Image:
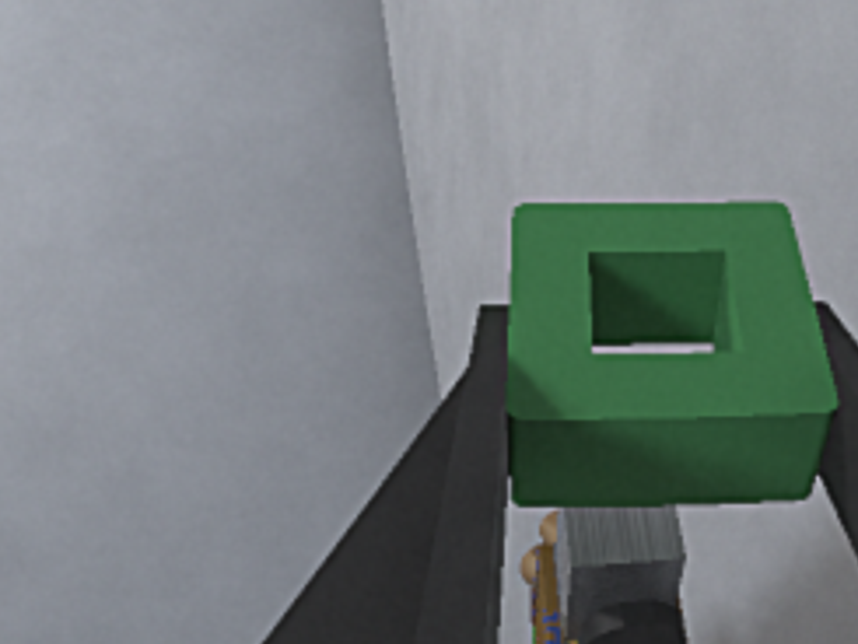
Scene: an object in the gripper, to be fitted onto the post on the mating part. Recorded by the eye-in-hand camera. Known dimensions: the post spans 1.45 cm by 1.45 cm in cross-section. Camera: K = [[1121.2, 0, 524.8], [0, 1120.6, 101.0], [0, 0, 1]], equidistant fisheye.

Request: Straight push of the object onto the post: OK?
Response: No. Twist the object 5° counterclockwise, as seen from its rear end. Move the object 1.8 mm left and 1.6 mm toward the camera. Then push it straight on.

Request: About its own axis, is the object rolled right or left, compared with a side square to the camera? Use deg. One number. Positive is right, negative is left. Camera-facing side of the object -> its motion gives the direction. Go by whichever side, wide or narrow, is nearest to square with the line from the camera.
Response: 8

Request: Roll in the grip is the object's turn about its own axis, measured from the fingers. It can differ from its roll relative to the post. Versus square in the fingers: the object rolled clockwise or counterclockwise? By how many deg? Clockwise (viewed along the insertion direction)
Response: 0°

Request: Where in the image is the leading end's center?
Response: (653, 393)

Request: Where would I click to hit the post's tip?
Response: (621, 516)

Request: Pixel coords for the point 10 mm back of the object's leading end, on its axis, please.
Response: (659, 333)

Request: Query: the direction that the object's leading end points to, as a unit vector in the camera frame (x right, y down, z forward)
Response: [0.01, 0.83, 0.56]

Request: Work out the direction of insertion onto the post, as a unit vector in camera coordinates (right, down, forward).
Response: [-0.01, 0.83, 0.56]

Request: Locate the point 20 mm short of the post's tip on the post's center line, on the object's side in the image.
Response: (634, 417)

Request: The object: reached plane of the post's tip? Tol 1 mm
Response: No

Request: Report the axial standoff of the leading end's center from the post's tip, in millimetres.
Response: 22.9 mm

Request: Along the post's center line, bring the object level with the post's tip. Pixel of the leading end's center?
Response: (636, 508)

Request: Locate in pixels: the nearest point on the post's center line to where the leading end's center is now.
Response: (636, 401)

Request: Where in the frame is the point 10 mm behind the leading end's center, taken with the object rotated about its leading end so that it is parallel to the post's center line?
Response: (661, 333)

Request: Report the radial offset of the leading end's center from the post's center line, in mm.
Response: 2.4 mm
